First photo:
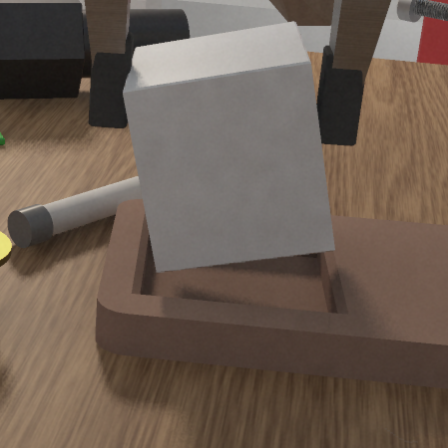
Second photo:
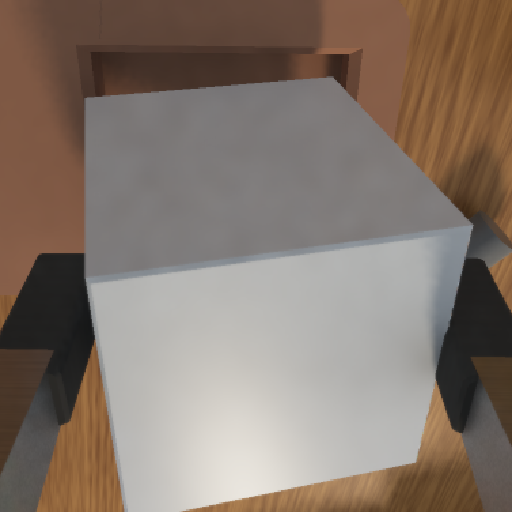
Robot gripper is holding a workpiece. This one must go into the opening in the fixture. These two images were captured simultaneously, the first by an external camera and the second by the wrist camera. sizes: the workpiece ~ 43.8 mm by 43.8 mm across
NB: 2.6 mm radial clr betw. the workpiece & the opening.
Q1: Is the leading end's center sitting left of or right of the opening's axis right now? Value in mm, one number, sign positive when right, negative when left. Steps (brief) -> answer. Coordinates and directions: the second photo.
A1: Leading end at [215, 192], opening at [219, 171]
Gap along the axis ≈ 9.0 mm
Pushed straight in, it lands at [217, 169]
Its miss has a component of 2.5 px left
Scale that way ≈ 4.85 px/mm
Offset = 2.5 / 4.85 = 0.5 mm
So: -0.5
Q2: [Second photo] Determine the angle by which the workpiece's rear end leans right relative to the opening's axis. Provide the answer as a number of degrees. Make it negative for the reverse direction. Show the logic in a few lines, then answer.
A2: Leading end at [215, 192]
30 mm back along its center line: [251, 295]
If it were straight, that would be at [204, 296]
The difference has a component of 46.4 px right
At about 6.61 px/mm, that's 46.4 / 6.61 = 7.0 mm
Its rear end leans asin(7.0 / 30) = 13° that way, so its leading end points left
So: 13
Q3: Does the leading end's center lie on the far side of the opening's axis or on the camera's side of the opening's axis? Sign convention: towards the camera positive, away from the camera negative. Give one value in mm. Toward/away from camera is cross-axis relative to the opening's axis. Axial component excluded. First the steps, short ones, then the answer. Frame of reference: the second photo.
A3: The second photo: leading end at [215, 192], opening at [219, 171]
The first photo: leading end at [241, 227], opening at [236, 256]
Let g be the gap along the axis, d the offset away from the second photo's camera, and s the offset to the right in the second photo
s ≈ -0.5 mm
In the second photo it looks 4.1 mm out along the axis: 0.5 g + 0.87 d = 4.1
In the first photo it looks 7.9 mm out along the axis: 0.9 g + 0.43 d + 0.01 s = 7.9
Solving: g = 9.0 mm, d = -0.5 mm
So: 0.5
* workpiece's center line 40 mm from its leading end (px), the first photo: [219, 84]
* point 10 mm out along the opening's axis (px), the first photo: [240, 223]
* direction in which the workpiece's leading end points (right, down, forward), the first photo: [0.19, 0.93, 0.31]
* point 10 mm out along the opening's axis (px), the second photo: [217, 197]
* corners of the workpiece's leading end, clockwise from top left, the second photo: [87, 99], [328, 78], [314, 264], [114, 292]
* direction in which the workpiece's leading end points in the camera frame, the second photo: [-0.21, -0.50, 0.84]
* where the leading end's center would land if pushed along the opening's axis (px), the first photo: [238, 257]
